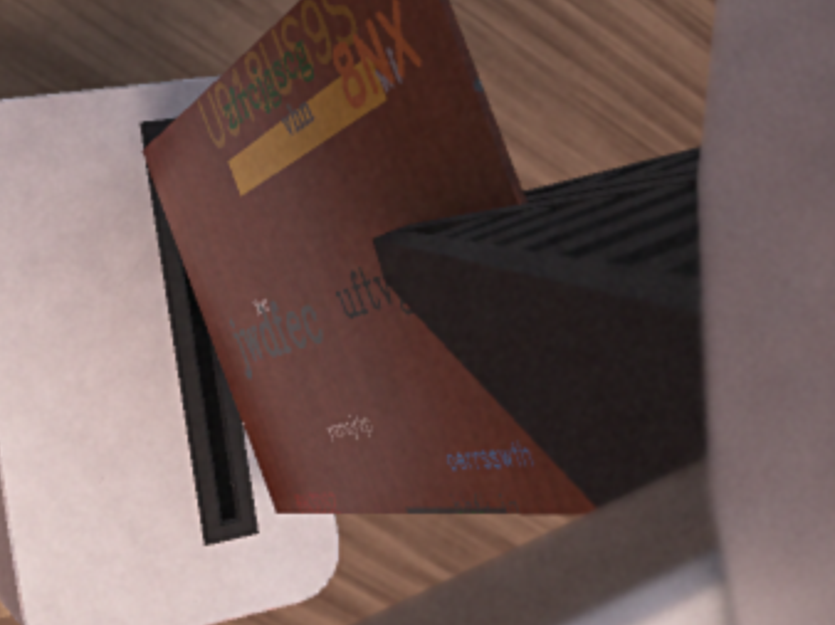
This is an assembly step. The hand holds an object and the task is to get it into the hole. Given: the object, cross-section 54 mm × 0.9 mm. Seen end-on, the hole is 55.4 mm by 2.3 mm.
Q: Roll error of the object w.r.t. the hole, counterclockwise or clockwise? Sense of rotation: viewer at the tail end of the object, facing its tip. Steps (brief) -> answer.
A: Across its tip, its midline runs from (148, 159) to (274, 502)
Matched to the hole, that would run from (176, 153) to (246, 511)
So it's rolled about 10° counterclockwise
=> Counterclockwise
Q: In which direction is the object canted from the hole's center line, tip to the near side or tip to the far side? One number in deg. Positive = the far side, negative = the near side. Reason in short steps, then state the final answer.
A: Tip at (210, 329)
50 mm back along its center line: (351, 272)
If it were straight, that would be at (356, 337)
The difference has a component of 6.0 px to the near side
At about 8.62 px/mm, that's 6.0 / 8.62 = 0.7 mm
Its tail end leans asin(0.7 / 50) = 1° that way, so its tip points to the far side
=> 1
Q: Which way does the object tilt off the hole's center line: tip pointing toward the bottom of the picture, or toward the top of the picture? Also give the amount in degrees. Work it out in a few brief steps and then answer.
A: Tip at (210, 329)
50 mm back along its center line: (351, 272)
If it were straight, that would be at (356, 337)
The difference has a component of 64.3 px toward the top of the picture
At about 9.41 px/mm, that's 64.3 / 9.41 = 6.8 mm
Its tail end leans asin(6.8 / 50) = 8° that way, so its tip points toward the bottom of the picture
=> 8° down
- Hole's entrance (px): (201, 329)
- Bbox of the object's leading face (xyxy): [145, 158, 277, 503]
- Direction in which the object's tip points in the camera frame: [-0.33, 0.18, 0.93]
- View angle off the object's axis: 19°
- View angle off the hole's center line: 18°
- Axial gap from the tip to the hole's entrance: 4.6 mm
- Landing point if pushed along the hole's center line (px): (201, 329)
